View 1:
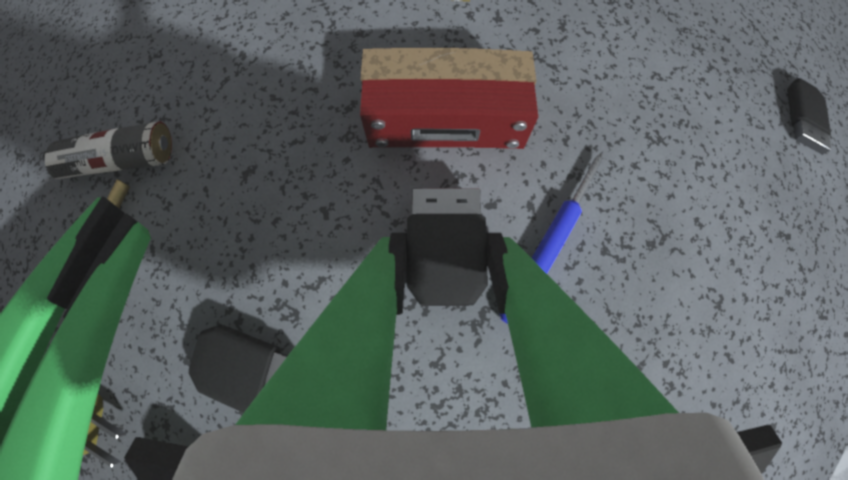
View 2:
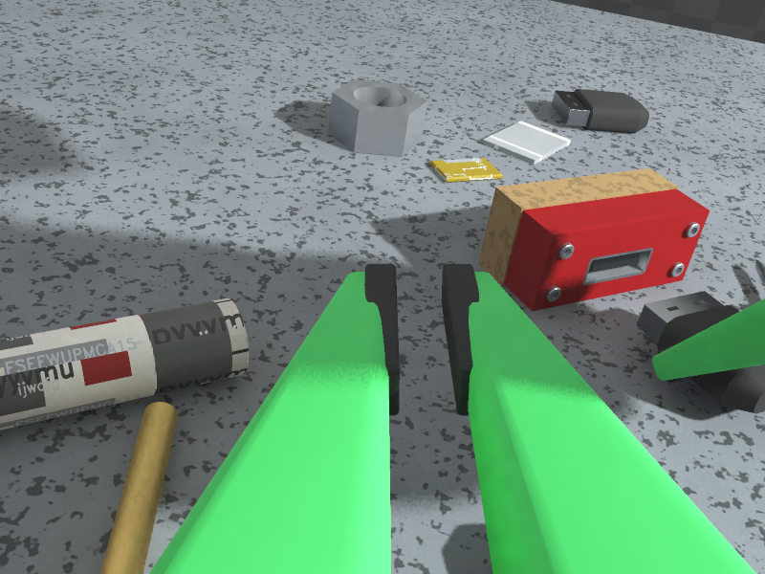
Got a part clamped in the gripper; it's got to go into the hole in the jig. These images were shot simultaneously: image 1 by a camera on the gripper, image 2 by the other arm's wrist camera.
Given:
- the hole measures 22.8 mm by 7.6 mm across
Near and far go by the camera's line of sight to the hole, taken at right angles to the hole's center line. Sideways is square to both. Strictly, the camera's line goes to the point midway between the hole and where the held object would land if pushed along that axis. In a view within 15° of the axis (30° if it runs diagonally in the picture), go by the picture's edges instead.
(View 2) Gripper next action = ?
It's lined up and straight, so guide it straight in.

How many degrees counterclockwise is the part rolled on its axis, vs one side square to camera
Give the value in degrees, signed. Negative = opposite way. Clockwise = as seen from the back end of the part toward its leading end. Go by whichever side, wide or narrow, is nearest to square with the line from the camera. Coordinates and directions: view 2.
35
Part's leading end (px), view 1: (446, 192)
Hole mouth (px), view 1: (445, 134)
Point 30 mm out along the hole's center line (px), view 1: (446, 214)
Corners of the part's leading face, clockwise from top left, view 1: (412, 188), (480, 188), (477, 195), (413, 195)
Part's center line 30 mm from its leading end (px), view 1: (447, 279)
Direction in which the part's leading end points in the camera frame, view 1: [0.00, -0.97, 0.23]
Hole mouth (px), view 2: (618, 266)
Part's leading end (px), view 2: (670, 307)
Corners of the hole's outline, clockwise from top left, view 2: (591, 260), (651, 249), (643, 271), (584, 282)
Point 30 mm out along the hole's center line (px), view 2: (691, 324)
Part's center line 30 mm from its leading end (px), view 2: (754, 375)
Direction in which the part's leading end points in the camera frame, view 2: [-0.45, -0.54, 0.71]
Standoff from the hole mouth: 21.9 mm
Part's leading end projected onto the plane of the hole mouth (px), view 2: (618, 266)
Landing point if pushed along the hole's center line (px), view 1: (445, 134)
